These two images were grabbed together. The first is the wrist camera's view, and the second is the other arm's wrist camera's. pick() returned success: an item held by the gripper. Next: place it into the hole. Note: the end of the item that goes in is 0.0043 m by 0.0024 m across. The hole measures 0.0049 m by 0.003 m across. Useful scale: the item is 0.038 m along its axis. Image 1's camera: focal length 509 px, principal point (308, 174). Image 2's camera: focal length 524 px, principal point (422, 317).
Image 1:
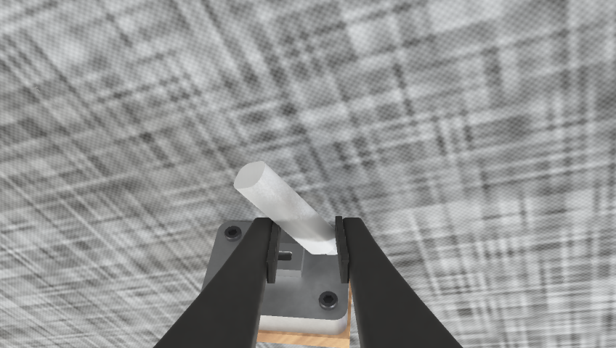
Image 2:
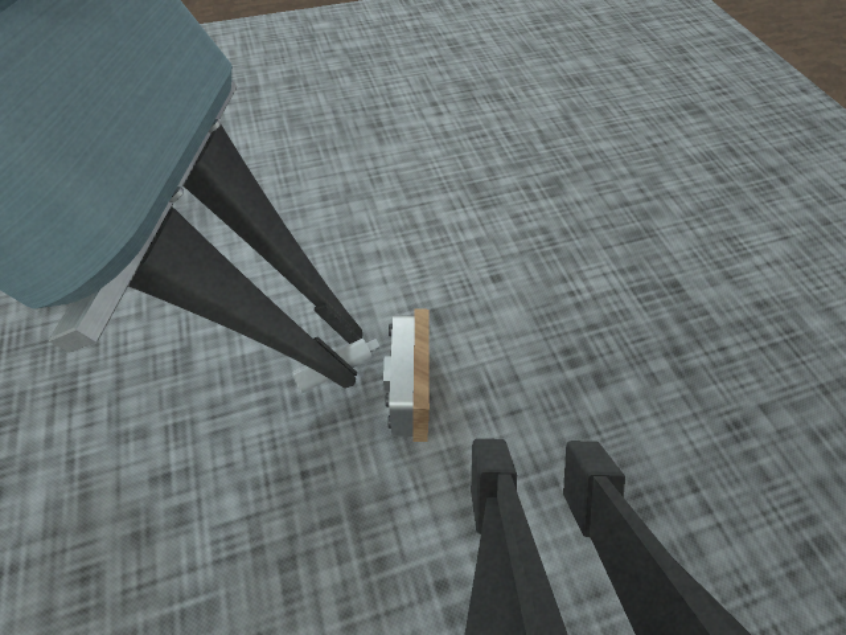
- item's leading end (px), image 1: (333, 251)
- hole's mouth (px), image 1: (283, 255)
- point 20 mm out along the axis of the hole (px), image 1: (277, 213)
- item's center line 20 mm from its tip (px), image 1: (293, 214)
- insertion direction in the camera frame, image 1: [0.05, 0.69, 0.72]
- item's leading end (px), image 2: (377, 343)
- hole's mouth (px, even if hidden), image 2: (384, 373)
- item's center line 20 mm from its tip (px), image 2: (336, 363)
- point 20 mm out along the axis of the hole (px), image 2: (337, 373)
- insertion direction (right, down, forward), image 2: [1.00, 0.01, 0.01]
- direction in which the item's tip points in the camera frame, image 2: [0.85, -0.41, 0.33]
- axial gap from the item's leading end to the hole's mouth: 3.6 mm
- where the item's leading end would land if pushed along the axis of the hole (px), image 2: (385, 343)
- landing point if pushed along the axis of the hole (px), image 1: (333, 258)
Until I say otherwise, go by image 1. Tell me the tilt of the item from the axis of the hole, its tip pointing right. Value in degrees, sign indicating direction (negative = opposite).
31.8
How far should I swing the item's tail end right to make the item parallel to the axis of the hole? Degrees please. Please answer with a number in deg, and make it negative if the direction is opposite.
31.8
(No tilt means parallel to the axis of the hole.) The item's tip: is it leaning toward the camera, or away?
toward
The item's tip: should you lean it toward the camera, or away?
away
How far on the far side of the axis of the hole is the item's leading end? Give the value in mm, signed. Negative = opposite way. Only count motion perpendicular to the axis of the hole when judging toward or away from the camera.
-2.4
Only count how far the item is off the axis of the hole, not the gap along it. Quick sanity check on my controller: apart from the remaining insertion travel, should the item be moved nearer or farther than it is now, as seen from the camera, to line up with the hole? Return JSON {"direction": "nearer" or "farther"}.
{"direction": "farther"}
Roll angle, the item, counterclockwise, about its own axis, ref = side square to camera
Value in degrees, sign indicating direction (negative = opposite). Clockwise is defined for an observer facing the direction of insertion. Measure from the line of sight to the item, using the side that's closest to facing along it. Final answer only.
33.2
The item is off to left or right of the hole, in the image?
Right
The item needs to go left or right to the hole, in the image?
Left
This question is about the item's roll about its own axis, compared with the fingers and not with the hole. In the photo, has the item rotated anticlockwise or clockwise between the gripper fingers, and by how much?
It has rotated 21.4° clockwise between the fingers.
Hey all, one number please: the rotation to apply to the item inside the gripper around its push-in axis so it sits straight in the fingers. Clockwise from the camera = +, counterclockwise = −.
-21.4°
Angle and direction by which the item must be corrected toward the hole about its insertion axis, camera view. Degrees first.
15.4° counterclockwise
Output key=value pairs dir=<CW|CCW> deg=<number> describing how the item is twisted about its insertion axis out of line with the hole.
dir=CW deg=15.4
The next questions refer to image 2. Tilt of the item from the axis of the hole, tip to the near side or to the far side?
far side
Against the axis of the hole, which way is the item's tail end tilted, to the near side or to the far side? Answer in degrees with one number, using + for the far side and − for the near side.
-18.8
